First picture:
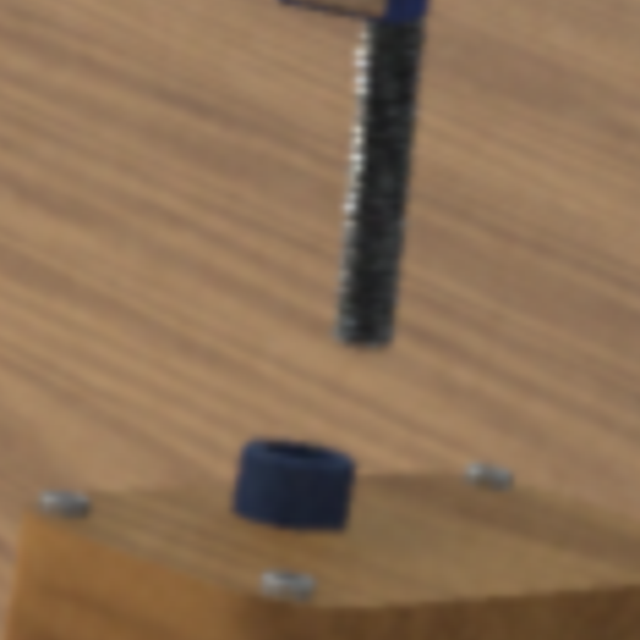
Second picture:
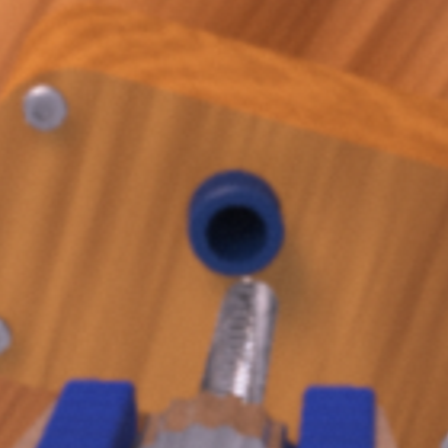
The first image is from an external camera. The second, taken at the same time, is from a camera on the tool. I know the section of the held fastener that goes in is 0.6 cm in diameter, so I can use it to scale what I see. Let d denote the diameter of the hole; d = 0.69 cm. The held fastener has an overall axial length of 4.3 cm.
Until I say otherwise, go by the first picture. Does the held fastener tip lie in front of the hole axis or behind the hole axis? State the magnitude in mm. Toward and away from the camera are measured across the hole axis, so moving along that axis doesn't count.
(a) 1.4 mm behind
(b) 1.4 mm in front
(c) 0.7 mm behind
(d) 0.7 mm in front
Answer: d
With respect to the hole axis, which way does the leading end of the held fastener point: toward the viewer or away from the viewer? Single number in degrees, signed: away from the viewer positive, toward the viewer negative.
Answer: 5.7
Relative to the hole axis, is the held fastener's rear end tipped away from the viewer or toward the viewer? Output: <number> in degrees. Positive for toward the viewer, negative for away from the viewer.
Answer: 5.7
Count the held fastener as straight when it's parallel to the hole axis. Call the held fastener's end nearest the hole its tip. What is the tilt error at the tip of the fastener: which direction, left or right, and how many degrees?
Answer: Right, 3.6°
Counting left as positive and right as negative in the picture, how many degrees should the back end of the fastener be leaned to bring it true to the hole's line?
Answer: -3.6°
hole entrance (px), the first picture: (300, 451)
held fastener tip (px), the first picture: (362, 341)
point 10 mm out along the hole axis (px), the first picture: (317, 345)
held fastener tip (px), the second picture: (250, 304)
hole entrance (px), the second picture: (236, 233)
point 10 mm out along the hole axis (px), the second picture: (239, 266)
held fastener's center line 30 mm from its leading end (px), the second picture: (223, 432)
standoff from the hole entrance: 11.1 mm
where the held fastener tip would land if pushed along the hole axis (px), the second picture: (246, 266)
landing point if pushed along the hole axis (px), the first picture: (343, 460)
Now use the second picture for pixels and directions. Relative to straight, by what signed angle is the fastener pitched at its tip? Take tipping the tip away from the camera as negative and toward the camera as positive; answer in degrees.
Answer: -1.5°
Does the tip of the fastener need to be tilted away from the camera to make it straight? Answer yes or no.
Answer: no
